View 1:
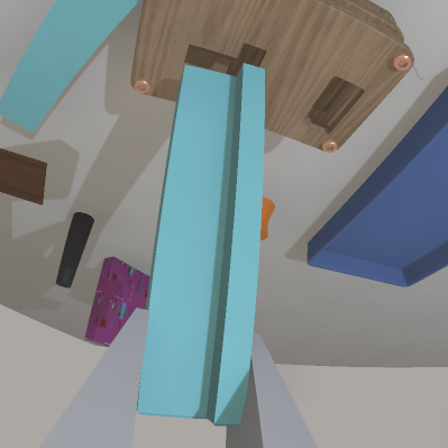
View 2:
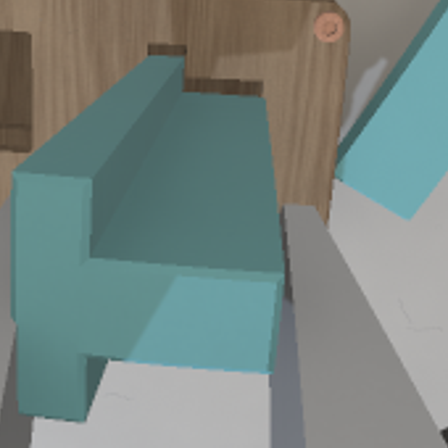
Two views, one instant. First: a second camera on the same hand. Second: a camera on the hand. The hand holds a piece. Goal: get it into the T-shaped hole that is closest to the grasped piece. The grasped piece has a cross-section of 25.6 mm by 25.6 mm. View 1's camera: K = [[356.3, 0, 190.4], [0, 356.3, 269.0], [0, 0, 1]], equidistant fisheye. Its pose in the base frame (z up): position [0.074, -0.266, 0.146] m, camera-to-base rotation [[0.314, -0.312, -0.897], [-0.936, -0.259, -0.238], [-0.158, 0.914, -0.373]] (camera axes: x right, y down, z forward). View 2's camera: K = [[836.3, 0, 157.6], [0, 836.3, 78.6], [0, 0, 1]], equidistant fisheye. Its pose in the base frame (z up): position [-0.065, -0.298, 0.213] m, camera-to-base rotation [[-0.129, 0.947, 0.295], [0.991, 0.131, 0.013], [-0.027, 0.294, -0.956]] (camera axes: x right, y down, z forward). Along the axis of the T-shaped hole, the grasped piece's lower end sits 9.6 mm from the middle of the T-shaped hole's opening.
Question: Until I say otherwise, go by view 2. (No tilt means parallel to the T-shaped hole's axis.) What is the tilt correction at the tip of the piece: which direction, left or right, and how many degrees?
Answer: Left, 4°
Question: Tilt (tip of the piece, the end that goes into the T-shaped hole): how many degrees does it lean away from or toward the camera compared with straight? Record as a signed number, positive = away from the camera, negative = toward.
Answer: 10°
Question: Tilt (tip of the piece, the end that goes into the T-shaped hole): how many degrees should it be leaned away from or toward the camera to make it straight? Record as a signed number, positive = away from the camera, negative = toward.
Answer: -10°
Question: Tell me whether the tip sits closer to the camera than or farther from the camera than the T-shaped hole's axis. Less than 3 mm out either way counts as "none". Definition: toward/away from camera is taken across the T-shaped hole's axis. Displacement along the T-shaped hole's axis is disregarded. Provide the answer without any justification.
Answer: none
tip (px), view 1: (217, 80)
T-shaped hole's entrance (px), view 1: (220, 66)
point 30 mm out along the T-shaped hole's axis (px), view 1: (210, 118)
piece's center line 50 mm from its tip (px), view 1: (204, 208)
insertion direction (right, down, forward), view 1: [0.16, -0.91, 0.37]
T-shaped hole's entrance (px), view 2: (204, 102)
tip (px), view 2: (205, 116)
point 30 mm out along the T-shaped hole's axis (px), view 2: (208, 151)
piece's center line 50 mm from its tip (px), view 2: (188, 170)
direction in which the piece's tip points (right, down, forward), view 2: [0.11, -0.13, 0.99]
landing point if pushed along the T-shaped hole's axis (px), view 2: (203, 102)
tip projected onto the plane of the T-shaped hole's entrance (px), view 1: (220, 66)
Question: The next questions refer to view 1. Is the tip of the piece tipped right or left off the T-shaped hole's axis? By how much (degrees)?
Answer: left, 4 degrees
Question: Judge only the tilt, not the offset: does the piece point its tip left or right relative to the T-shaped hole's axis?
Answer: left
